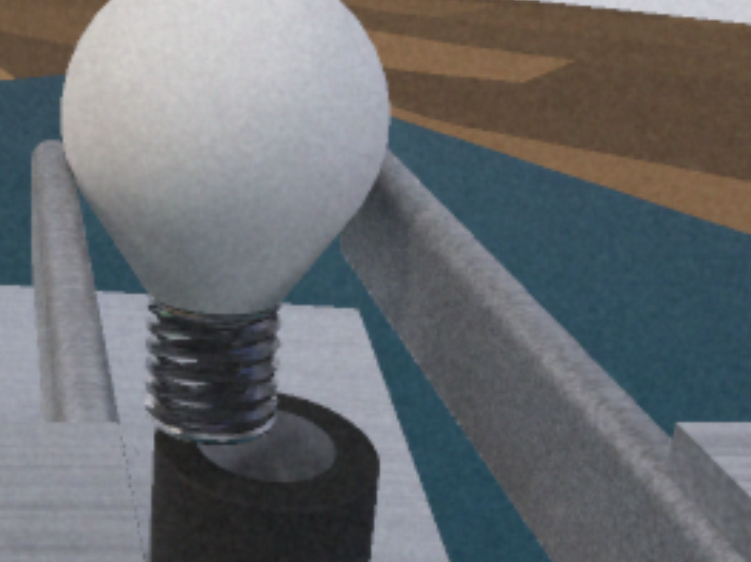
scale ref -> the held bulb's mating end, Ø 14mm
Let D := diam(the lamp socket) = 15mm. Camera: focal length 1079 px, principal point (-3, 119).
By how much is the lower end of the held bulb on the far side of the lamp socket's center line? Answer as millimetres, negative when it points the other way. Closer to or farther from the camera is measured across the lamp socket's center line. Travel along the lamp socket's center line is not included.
-4.7

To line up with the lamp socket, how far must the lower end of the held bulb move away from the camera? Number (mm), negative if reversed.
4.7

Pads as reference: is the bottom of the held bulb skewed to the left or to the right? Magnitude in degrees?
0 degrees

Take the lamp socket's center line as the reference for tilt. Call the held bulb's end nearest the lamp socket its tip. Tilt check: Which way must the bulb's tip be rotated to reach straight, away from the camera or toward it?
The tip must be rotated 5° away from the camera.

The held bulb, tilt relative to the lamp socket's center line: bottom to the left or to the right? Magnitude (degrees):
right, 1 degree

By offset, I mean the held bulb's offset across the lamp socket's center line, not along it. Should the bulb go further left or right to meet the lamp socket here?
right

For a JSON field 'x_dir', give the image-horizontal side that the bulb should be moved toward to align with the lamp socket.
right
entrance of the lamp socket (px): (264, 442)
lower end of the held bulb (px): (209, 417)
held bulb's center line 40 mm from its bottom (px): (222, 40)
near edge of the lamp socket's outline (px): (264, 480)
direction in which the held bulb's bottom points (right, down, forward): [0.00, 0.98, 0.17]
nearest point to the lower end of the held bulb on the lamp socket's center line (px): (267, 402)
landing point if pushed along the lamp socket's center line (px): (207, 458)
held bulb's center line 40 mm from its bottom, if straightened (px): (230, 46)
